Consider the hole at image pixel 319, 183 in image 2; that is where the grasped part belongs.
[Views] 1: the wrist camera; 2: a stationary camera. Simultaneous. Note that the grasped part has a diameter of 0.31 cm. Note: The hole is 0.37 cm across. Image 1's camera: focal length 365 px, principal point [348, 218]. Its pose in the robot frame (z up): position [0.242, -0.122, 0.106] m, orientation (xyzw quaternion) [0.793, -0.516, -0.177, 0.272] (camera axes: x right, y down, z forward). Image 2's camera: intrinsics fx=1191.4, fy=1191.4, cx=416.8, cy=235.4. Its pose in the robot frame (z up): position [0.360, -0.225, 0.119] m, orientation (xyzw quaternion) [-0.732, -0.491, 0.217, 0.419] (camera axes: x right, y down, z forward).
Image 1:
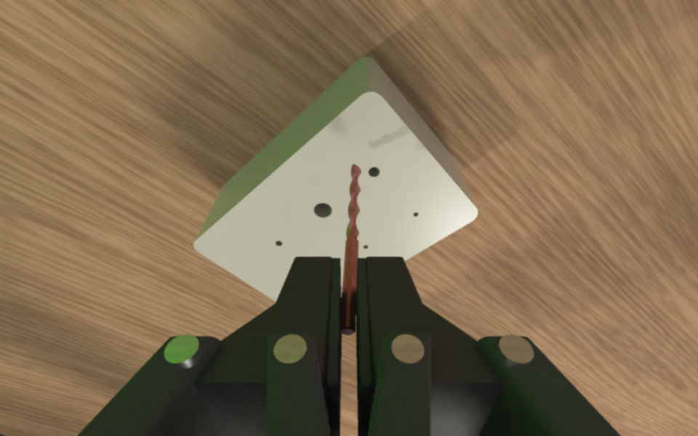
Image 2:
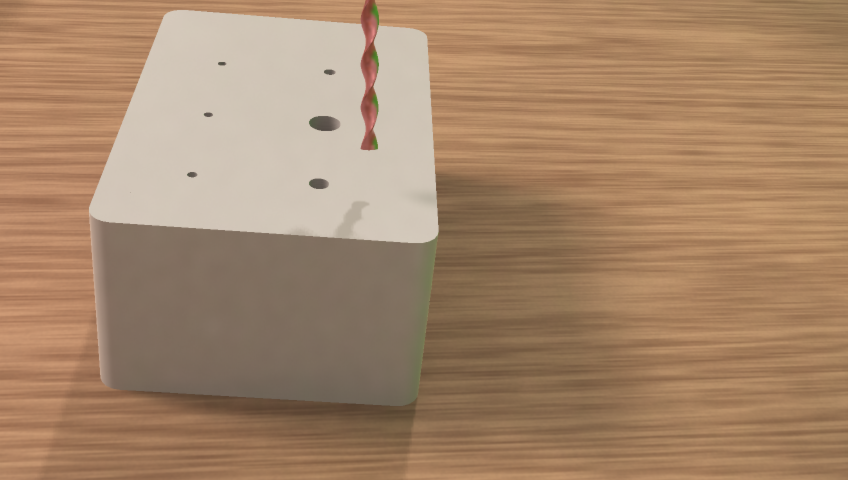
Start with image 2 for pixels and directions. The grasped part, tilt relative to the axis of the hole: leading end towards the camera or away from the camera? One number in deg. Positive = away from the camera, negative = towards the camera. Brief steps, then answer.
Leading end at [369, 148]
20 mm back along its center line: [369, 39]
If it were straight, that would be at [377, 45]
The difference has a component of 6.4 px away from the camera
At about 2.51 px/mm, that's 6.4 / 2.51 = 2.5 mm
Its tail end leans asin(2.5 / 20) = 7° that way, so its leading end points towards the camera
=> -7

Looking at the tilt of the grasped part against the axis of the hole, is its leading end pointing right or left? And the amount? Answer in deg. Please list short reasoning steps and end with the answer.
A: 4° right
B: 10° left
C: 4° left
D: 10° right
Leading end at [369, 148]
20 mm back along its center line: [369, 39]
If it were straight, that would be at [377, 45]
The difference has a component of 8.4 px left
At about 5.95 px/mm, that's 8.4 / 5.95 = 1.4 mm
Its tail end leans asin(1.4 / 20) = 4° that way, so its leading end points right
=> A
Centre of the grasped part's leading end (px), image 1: [356, 167]
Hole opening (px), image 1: [374, 172]
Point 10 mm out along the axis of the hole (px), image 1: [375, 189]
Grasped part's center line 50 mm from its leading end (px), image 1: [347, 327]
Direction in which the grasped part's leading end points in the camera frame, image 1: [0.05, -0.72, 0.70]
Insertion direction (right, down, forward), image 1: [0.00, -0.61, 0.79]
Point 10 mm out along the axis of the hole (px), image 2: [321, 135]
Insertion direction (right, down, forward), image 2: [-0.09, 0.83, 0.55]
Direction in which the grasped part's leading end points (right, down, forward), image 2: [-0.02, 0.89, 0.45]
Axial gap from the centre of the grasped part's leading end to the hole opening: 7.9 mm
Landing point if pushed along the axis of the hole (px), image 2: [366, 186]
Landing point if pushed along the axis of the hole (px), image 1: [355, 154]

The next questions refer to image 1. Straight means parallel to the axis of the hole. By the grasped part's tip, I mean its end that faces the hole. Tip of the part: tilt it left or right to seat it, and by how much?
Left by 3°

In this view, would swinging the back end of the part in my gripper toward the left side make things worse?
Yes
